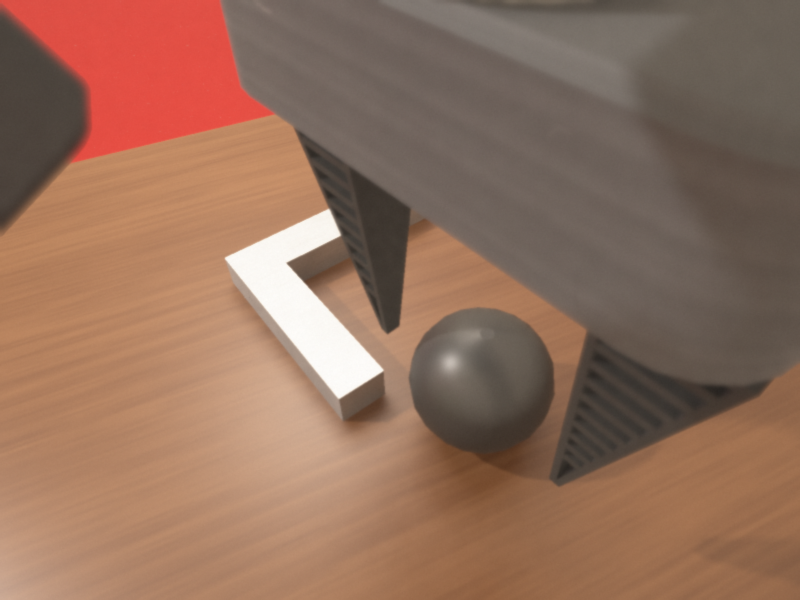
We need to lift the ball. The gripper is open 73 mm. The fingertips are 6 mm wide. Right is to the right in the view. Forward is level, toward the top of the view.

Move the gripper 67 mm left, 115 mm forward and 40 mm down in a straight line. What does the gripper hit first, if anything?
The ball
